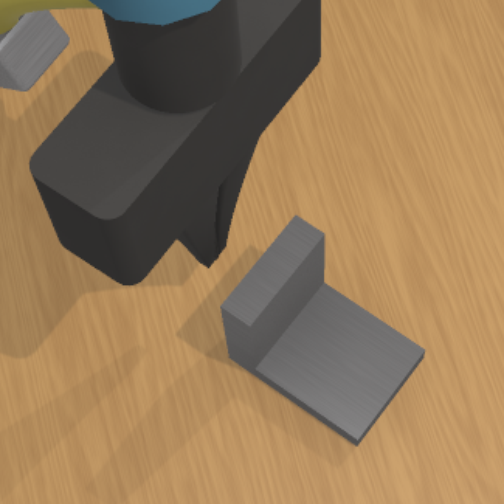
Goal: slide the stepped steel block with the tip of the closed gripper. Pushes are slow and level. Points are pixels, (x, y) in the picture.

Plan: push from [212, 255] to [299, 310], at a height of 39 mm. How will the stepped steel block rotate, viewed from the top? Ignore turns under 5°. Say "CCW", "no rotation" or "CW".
no rotation
